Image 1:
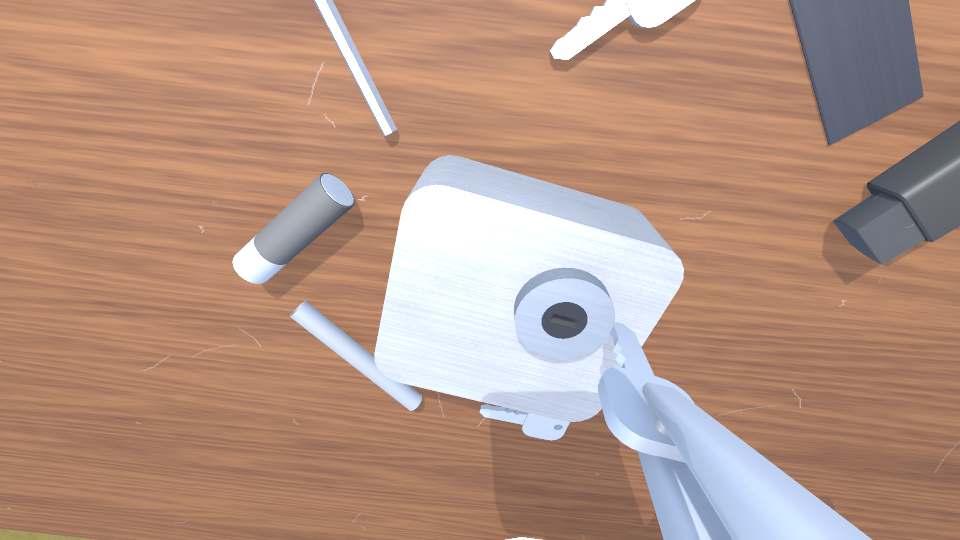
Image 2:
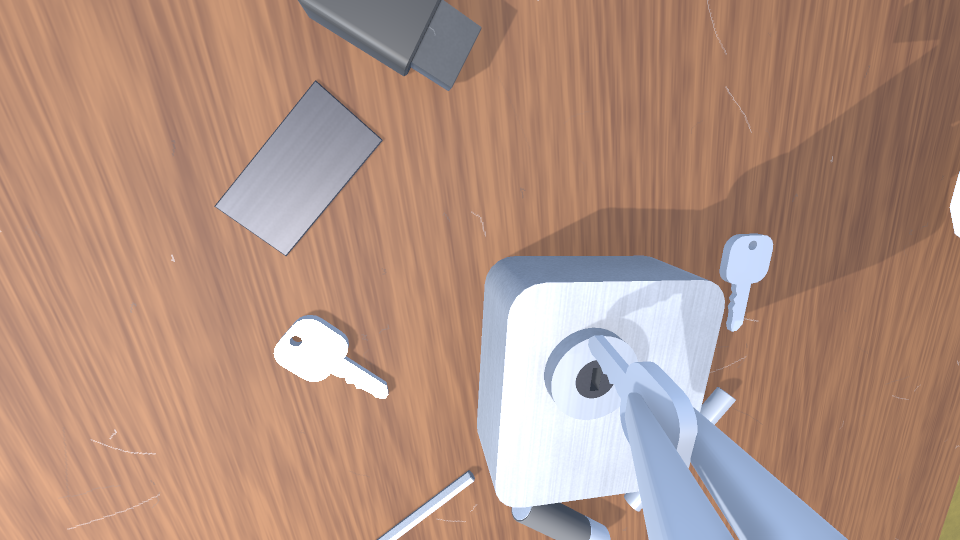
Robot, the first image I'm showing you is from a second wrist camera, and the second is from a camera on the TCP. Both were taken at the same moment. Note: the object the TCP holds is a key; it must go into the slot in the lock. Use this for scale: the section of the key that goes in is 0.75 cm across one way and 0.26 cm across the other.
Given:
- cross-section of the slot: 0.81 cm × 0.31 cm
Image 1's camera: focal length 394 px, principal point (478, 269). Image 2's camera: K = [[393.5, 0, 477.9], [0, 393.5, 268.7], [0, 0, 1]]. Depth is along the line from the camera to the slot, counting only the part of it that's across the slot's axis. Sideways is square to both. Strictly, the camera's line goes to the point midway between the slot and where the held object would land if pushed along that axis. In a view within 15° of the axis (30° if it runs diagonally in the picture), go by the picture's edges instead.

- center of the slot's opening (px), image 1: (564, 320)
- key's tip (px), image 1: (617, 326)
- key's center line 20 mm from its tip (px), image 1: (635, 372)
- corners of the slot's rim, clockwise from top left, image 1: (553, 313), (579, 320), (575, 328), (549, 321)
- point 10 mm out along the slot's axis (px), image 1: (569, 343)
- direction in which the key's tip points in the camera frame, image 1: [0.10, -0.42, 0.90]
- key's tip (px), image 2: (592, 341)
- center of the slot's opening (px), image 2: (595, 379)
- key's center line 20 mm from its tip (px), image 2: (625, 383)
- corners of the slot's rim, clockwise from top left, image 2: (592, 367), (602, 367), (598, 390), (589, 391)
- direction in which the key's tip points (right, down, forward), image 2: [-0.13, -0.34, 0.93]
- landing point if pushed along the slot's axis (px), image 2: (588, 338)
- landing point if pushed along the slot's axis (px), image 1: (615, 321)
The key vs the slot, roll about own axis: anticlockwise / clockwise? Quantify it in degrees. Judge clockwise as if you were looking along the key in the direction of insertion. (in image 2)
anticlockwise, 2°
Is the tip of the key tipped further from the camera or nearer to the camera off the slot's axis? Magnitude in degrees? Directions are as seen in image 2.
0°
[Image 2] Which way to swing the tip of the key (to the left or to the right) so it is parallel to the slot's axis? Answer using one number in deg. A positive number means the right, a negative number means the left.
-5
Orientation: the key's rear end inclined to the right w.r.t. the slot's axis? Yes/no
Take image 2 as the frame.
no
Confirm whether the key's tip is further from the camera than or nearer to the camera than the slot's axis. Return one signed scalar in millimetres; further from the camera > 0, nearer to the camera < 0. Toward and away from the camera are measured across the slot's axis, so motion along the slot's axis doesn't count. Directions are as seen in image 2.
-13.0
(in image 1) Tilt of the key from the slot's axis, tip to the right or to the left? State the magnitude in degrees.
right, 1°
